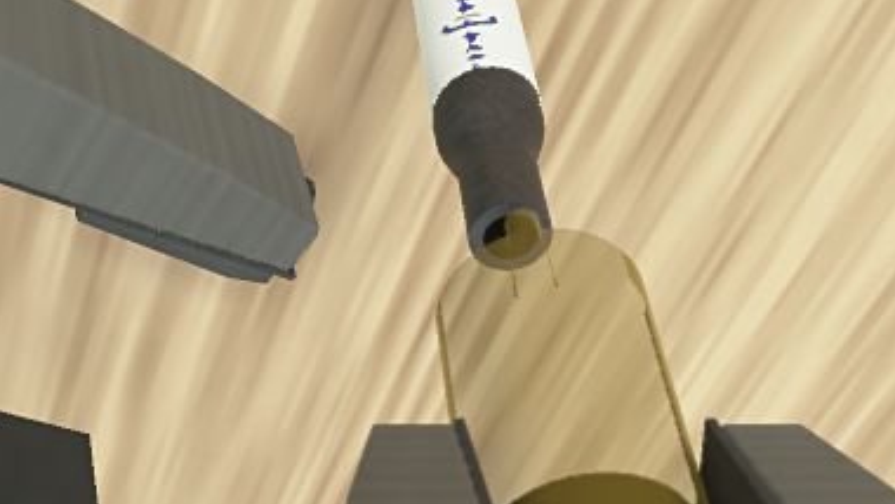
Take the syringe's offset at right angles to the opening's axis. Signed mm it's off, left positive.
-1.2 mm
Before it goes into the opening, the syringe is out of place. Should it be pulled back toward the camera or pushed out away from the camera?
Pushed out
